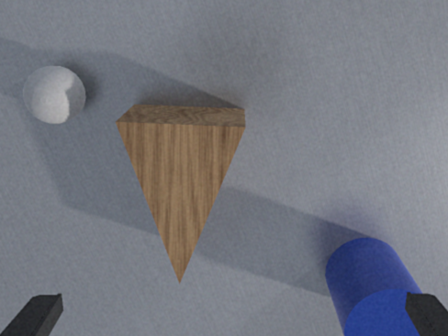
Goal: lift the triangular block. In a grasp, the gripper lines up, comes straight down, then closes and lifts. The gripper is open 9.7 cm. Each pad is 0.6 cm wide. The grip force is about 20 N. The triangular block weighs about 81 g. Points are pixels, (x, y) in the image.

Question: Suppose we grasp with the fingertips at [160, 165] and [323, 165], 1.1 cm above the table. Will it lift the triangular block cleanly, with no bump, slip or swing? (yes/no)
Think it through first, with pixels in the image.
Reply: Way in: a finger hits the triangular block at [149, 190].
Answer: no
